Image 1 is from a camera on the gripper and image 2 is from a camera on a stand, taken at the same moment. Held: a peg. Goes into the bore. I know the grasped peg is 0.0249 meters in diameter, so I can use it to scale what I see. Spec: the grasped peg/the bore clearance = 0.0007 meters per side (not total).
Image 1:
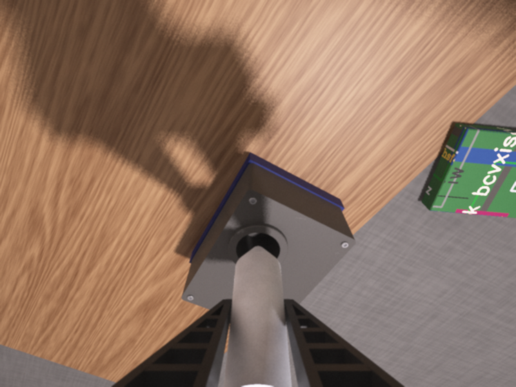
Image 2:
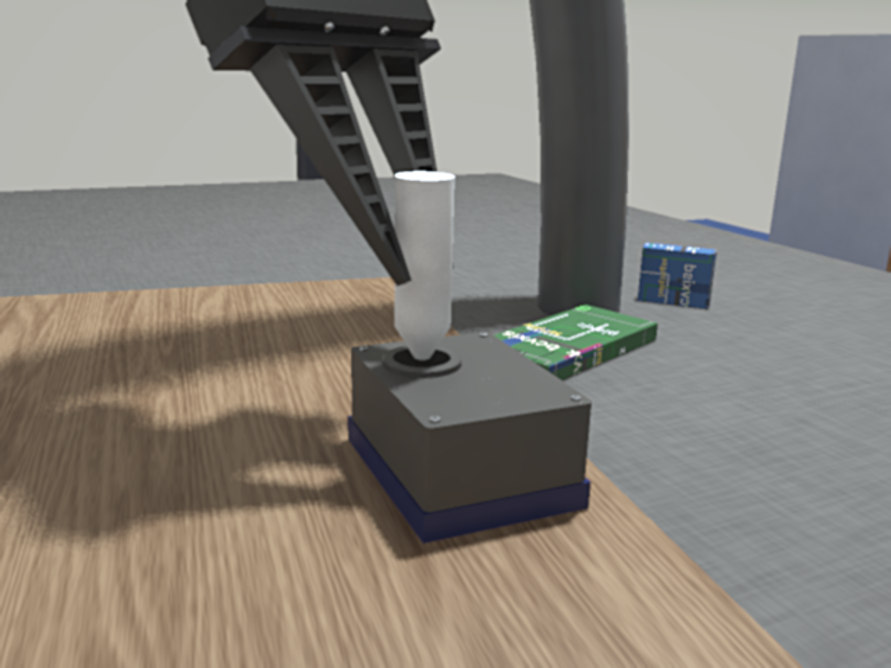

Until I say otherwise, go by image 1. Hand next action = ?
It's lined up and straight, so slide it straight in.

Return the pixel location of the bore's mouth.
[258, 250]

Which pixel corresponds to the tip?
[258, 250]

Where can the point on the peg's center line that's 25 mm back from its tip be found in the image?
[258, 283]

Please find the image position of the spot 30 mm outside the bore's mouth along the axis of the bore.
[258, 290]

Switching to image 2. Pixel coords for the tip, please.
[422, 357]

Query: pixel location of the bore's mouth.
[421, 357]

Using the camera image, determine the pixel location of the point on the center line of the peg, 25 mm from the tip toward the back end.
[423, 303]

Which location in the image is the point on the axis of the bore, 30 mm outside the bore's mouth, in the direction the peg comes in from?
[422, 292]

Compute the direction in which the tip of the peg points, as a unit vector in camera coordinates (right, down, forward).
[-0.03, 0.95, 0.32]

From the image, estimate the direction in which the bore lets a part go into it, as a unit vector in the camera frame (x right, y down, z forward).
[-0.03, 0.95, 0.32]

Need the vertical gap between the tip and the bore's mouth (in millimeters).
0.2

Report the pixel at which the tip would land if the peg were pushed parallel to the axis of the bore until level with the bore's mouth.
[422, 357]

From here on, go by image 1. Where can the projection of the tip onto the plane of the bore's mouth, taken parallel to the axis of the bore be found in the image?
[258, 250]
